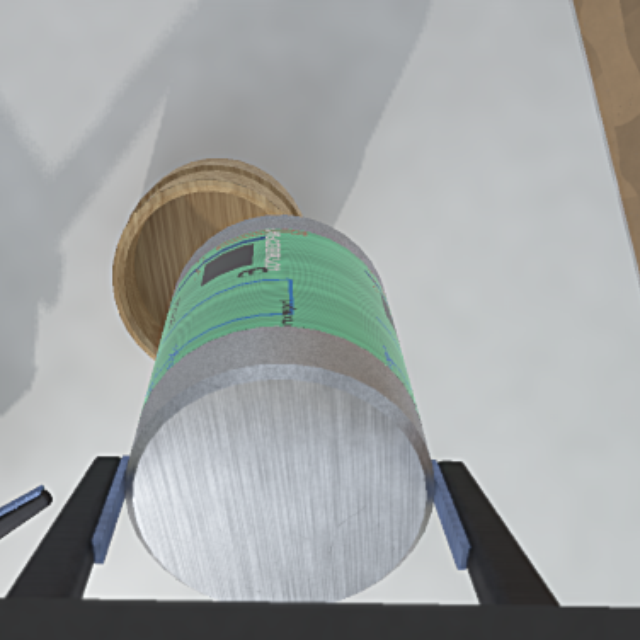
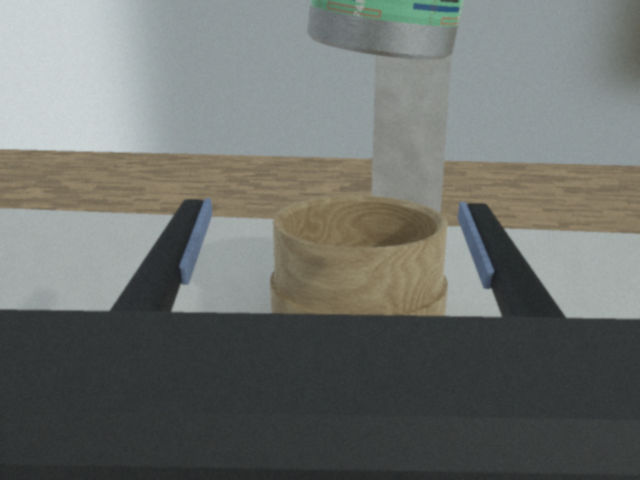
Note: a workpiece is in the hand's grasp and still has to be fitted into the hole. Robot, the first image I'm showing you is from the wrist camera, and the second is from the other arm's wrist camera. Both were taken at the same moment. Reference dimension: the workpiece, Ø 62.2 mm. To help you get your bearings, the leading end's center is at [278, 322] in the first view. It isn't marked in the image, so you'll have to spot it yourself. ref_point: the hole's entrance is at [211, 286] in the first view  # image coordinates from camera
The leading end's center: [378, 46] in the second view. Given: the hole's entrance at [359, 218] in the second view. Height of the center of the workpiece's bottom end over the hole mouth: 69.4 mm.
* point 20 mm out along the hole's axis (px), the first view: [207, 300]
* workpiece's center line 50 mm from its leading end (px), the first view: [278, 413]
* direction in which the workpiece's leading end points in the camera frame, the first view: [0.02, -0.62, 0.78]
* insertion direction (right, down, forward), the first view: [0.01, -0.49, 0.87]
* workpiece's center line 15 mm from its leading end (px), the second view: [384, 8]
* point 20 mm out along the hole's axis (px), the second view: [360, 172]
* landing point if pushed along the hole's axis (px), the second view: [374, 202]
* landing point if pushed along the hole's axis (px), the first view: [277, 269]
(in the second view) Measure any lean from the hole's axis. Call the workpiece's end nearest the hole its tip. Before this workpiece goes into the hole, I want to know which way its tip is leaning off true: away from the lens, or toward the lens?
Away from the lens
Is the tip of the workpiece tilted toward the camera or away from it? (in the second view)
away
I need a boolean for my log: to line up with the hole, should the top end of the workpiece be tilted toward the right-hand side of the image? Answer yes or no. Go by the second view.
no
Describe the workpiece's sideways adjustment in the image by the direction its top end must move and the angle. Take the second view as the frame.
Left, 7°
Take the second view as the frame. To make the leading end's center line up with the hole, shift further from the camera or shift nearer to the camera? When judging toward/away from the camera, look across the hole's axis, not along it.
nearer
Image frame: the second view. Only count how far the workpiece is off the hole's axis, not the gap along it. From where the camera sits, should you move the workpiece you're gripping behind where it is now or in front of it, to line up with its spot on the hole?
In front
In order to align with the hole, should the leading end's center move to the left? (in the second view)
yes
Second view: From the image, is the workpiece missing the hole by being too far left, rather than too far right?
No
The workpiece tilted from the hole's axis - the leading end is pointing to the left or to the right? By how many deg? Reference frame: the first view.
0°
